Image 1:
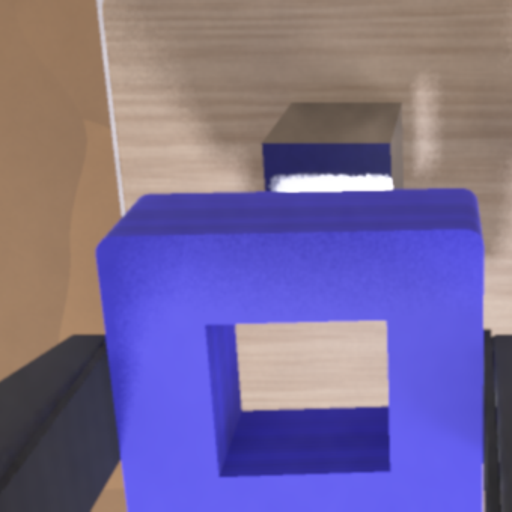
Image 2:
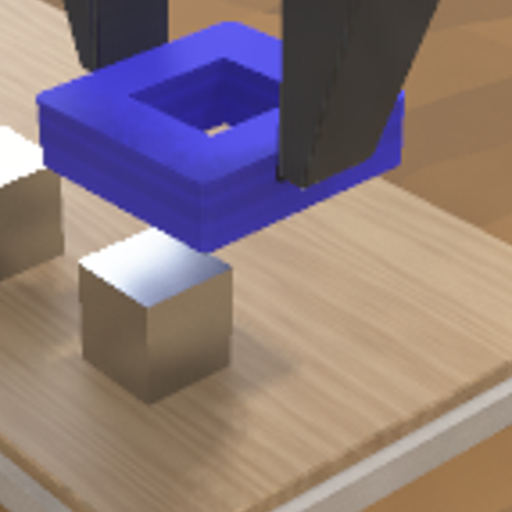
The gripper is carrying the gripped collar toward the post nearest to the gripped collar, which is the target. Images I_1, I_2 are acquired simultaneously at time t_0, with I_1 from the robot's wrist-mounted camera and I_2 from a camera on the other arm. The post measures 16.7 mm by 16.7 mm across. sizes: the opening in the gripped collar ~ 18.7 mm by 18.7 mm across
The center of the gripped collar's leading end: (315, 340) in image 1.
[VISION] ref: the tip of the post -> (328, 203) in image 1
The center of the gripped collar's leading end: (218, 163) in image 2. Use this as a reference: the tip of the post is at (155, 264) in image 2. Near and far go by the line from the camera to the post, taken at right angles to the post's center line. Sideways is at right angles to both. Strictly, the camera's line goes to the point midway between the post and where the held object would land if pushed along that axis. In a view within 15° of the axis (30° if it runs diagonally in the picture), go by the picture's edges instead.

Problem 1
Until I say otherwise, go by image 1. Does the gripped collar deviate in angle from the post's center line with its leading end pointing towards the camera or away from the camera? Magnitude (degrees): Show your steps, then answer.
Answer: If it were straight, the gripped collar would be seen about 35° from end-on
It's seen about 34° from end-on
Its back end leans 35 - 34 = 1° towards the camera, so its leading end points away from the camera
=> Away, 1 degree

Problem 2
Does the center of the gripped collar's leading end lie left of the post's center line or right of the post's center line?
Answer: Right

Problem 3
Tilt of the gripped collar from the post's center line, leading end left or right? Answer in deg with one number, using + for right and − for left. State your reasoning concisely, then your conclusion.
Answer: Leading end at (315, 340)
10 mm back along its center line: (302, 395)
If it were straight, that would be at (297, 395)
The difference has a component of 3.7 px right
At about 9.28 px/mm, that's 3.7 / 9.28 = 0.4 mm
Its back end leans asin(0.4 / 10) = 2° that way, so its leading end points left
=> -2

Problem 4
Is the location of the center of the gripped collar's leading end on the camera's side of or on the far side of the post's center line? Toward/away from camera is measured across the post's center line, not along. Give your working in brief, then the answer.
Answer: Image 1: leading end at (315, 340), post at (328, 203)
Image 2: leading end at (218, 163), post at (155, 264)
Let g be the gap along the axis, d the offset away from image 1's camera, and s the offset to the right in image 1
s ≈ 4.2 mm
In image 1 it looks 15.6 mm out along the axis: 0.44 g + 0.9 d - 0.04 s = 15.6
In image 2 it looks 14.5 mm out along the axis: 0.85 g + 0.17 d + 0.5 s = 14.5
Solving: g = 12.3 mm, d = 11.5 mm
=> Far side

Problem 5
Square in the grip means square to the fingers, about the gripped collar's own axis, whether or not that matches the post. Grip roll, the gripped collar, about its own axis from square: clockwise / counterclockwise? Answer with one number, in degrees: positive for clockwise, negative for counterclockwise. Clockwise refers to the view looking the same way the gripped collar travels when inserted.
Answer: 0
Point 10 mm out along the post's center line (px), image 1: (314, 238)
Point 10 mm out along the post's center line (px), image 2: (154, 205)
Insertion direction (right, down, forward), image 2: [0.04, 0.75, 0.66]
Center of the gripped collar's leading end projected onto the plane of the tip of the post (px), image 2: (217, 236)
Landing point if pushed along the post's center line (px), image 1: (332, 287)

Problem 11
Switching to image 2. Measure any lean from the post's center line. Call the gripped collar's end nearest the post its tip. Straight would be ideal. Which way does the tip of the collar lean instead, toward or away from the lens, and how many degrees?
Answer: Toward the lens, 2°
